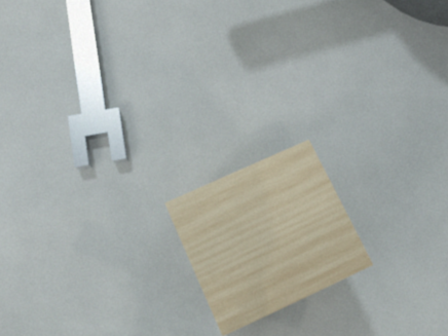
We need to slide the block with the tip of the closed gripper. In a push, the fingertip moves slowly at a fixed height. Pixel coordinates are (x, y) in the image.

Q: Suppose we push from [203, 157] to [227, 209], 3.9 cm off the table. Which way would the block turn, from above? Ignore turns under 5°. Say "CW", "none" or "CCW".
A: CCW
